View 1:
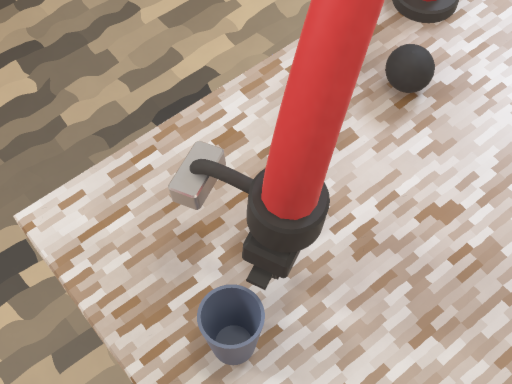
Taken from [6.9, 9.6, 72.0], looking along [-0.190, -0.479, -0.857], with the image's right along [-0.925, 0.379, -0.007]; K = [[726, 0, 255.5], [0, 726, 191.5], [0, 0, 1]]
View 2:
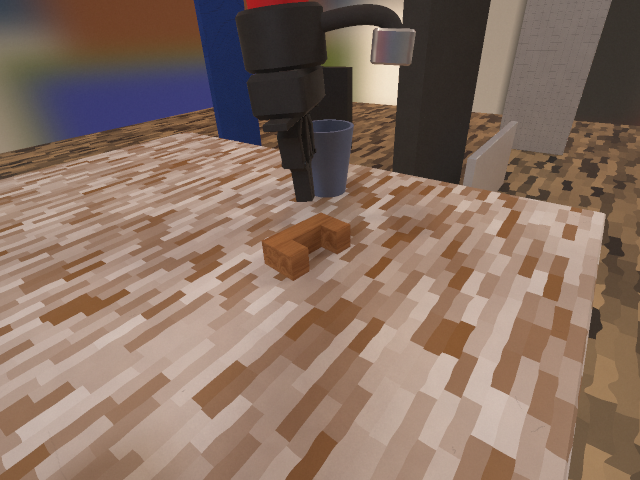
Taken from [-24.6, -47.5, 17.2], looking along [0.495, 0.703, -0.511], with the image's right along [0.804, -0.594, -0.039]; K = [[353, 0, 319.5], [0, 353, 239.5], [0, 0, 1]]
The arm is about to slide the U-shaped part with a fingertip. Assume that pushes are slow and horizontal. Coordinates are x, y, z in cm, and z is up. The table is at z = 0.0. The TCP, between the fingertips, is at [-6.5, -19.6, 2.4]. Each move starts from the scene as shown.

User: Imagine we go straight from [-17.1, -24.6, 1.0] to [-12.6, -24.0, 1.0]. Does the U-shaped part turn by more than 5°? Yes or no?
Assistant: Yes

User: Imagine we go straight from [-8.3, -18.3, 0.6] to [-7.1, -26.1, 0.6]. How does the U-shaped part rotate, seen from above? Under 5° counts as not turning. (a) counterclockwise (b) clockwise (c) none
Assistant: b

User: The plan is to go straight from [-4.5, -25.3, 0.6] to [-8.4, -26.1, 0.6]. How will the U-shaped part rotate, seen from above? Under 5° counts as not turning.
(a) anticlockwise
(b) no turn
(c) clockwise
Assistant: c

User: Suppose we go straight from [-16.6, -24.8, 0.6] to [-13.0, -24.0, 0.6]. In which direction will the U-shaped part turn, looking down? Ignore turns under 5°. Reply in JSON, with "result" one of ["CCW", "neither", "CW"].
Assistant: {"result": "CW"}

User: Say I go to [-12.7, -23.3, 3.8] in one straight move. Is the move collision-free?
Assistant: Yes

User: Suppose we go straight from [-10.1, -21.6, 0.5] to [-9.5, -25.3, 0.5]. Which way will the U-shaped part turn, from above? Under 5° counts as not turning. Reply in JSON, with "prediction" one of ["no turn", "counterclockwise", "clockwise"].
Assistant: {"prediction": "clockwise"}
